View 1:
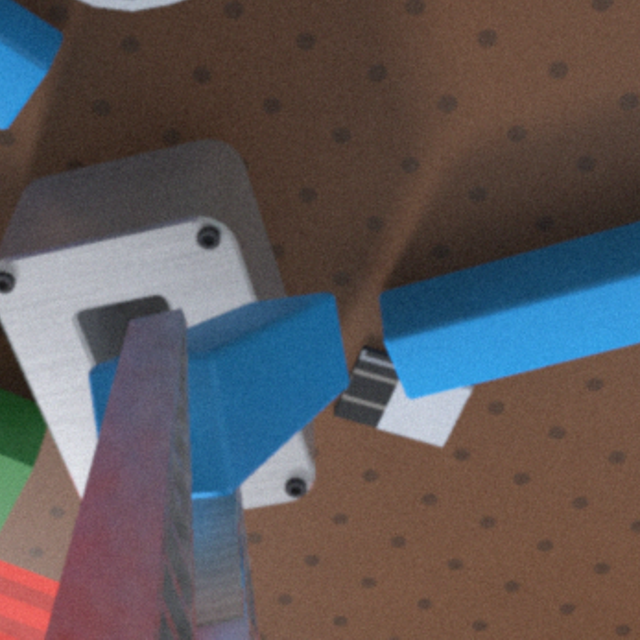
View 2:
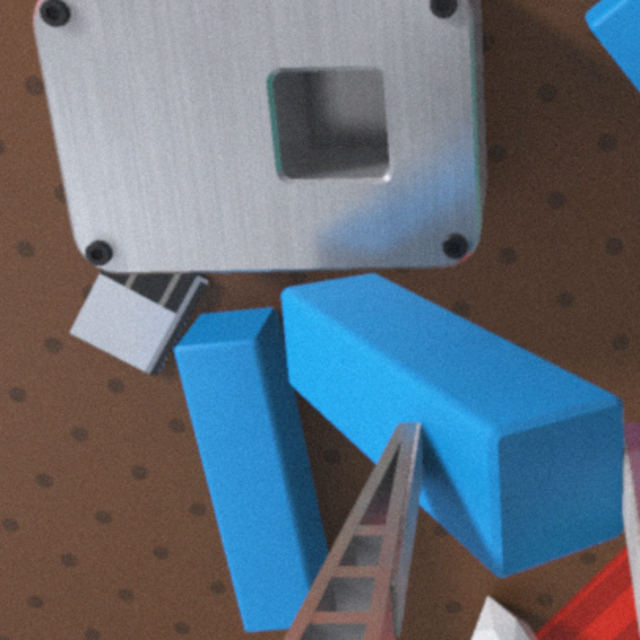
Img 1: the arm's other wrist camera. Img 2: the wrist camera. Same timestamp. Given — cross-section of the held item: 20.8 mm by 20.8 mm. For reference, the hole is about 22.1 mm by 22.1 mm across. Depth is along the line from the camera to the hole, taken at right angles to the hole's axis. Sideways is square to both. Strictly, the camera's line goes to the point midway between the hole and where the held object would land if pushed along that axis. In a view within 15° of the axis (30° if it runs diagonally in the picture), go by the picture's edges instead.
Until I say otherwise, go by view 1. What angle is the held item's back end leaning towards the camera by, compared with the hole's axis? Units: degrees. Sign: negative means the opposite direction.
27
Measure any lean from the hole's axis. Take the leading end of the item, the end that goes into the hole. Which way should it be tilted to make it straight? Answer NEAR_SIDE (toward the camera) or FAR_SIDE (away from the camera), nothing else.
NEAR_SIDE
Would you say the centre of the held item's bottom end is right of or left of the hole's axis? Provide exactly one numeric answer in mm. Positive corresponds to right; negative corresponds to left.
37
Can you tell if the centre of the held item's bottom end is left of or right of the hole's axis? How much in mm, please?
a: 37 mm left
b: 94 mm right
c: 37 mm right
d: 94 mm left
c
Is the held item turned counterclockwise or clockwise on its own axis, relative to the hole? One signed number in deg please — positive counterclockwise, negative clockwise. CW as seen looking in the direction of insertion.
-1
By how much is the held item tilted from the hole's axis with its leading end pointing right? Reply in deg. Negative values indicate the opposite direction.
17
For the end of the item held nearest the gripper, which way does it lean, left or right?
left
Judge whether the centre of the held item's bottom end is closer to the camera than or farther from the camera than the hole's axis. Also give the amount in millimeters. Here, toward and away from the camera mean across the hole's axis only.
closer, 14 mm
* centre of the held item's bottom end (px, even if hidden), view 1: (296, 344)
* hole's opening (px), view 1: (133, 343)
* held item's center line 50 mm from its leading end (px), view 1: (228, 386)
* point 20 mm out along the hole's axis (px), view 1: (121, 400)
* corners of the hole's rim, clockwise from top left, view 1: (73, 314), (163, 295), (191, 371), (104, 388)
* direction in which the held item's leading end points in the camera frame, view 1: [0.33, 0.06, 0.94]
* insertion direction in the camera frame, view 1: [0.09, -0.42, 0.90]
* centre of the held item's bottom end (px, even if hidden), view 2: (334, 328)
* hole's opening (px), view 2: (331, 126)
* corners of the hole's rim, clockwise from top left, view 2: (270, 73), (382, 70), (389, 178), (282, 181)
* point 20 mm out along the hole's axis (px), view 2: (310, 151)
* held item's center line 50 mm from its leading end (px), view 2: (443, 404)
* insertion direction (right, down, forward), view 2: [0.00, -0.35, 0.94]
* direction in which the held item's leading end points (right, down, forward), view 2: [-0.51, -0.18, 0.84]
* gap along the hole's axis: 11 mm
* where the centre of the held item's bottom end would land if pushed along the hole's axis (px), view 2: (343, 306)
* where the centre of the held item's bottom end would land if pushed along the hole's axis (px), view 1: (296, 313)
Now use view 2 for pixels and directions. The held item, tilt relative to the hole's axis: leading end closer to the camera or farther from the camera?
farther
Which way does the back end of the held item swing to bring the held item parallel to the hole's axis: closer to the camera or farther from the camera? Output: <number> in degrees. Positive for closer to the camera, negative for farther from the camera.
-24
